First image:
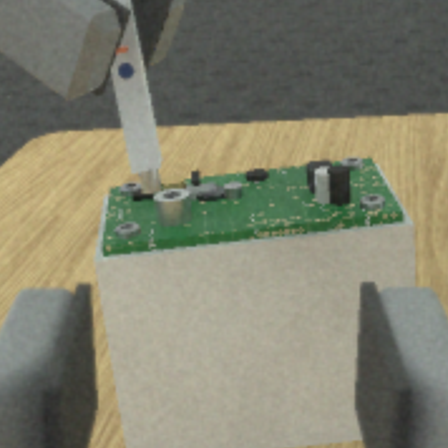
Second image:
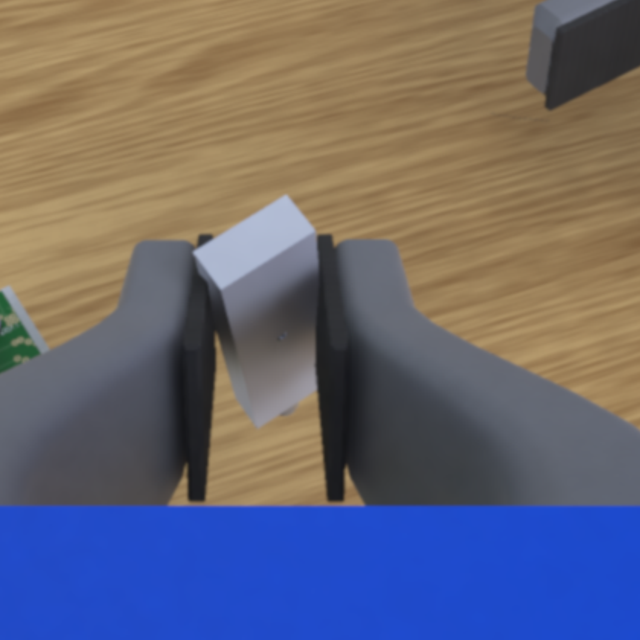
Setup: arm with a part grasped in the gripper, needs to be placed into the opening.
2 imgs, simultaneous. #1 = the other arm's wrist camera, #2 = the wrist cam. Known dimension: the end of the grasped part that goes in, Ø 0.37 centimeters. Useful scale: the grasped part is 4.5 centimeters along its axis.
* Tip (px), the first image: (152, 191)
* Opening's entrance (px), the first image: (171, 195)
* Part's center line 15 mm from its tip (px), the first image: (136, 110)
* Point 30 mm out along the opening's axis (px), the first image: (153, 56)
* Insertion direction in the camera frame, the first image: [0.11, 0.89, 0.44]
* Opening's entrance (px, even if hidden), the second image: (75, 548)
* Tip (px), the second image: (284, 403)
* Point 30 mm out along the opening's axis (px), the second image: (41, 446)
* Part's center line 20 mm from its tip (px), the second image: (273, 342)
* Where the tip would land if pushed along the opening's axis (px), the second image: (282, 445)
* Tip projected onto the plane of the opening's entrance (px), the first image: (160, 252)
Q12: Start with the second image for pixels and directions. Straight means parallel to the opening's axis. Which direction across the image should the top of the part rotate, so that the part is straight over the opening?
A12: Right
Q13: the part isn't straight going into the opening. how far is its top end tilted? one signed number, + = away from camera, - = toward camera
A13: -7°
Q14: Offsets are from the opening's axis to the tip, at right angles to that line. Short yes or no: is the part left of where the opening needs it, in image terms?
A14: No
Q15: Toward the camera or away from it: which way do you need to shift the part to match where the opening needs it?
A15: Toward
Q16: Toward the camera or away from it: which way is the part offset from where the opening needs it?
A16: Away
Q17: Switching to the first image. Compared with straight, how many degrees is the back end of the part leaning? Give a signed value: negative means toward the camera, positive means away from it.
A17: +9°
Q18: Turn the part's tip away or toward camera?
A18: away
